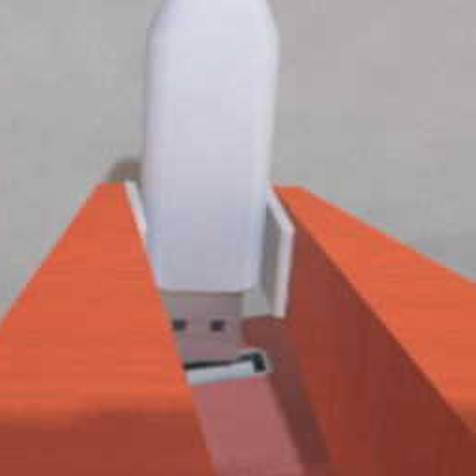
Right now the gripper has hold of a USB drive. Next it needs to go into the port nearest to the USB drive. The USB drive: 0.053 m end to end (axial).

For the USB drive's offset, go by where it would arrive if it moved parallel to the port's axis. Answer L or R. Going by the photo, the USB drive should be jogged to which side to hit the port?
R
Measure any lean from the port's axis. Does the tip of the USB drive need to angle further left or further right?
Further right
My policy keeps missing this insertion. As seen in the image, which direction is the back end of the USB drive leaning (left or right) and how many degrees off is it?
Right, 11 degrees
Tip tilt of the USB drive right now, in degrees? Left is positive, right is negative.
+11°
